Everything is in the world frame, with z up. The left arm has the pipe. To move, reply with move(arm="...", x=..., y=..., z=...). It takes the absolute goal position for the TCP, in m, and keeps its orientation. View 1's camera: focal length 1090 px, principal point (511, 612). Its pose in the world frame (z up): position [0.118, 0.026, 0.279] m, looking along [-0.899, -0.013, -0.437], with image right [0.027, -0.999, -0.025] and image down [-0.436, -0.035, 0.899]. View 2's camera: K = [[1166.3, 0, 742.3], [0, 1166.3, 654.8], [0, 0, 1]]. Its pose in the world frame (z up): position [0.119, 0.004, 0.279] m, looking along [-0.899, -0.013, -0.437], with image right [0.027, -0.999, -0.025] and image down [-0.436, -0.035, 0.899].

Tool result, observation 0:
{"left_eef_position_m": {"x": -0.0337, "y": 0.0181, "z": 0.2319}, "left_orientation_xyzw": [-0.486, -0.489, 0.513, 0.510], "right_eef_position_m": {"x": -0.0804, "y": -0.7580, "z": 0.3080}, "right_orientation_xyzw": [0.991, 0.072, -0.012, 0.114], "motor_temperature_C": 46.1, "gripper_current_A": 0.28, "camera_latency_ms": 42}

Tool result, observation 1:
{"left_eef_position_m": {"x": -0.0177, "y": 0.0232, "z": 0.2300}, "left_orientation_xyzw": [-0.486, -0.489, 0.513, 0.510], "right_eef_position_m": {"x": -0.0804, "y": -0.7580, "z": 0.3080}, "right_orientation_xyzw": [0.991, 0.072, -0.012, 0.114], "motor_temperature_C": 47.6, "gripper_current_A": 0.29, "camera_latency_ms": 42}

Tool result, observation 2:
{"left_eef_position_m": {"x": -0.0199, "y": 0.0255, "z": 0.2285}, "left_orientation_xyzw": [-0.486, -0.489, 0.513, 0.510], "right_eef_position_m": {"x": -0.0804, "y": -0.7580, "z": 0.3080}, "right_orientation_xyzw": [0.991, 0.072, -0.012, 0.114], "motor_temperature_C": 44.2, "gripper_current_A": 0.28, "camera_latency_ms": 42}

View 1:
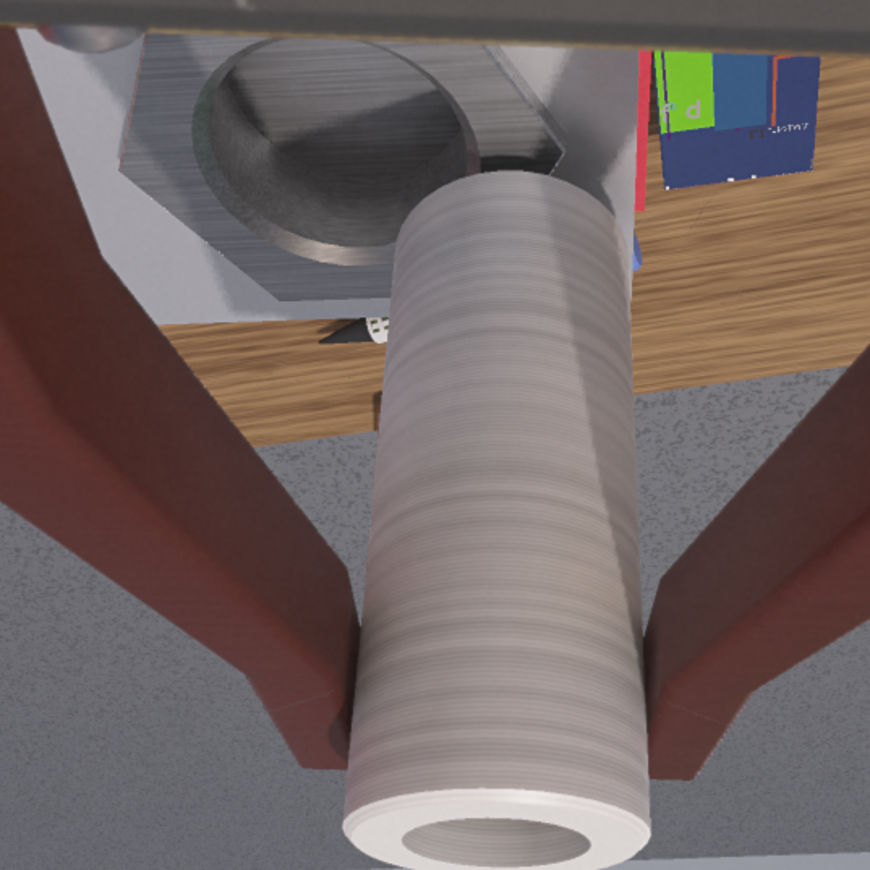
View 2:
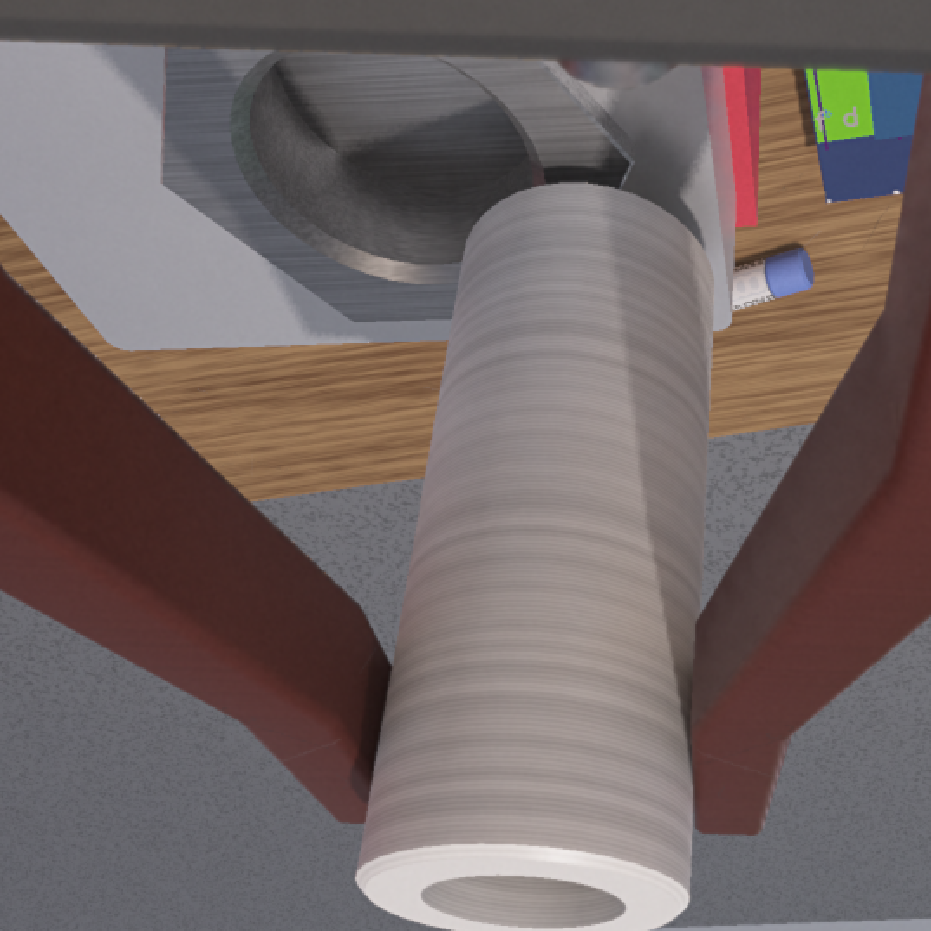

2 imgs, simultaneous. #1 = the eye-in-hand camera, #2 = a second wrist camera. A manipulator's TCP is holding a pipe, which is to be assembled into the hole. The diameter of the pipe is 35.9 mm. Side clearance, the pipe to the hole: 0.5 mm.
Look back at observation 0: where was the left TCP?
{"x": -0.0337, "y": 0.0181, "z": 0.2319}
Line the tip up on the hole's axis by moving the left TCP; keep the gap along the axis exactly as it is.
move(arm="left", x=-0.0050, y=0.0508, z=0.2285)
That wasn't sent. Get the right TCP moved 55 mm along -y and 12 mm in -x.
move(arm="right", x=-0.0924, y=-0.8130, z=0.3080)
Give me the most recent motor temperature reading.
44.2 C
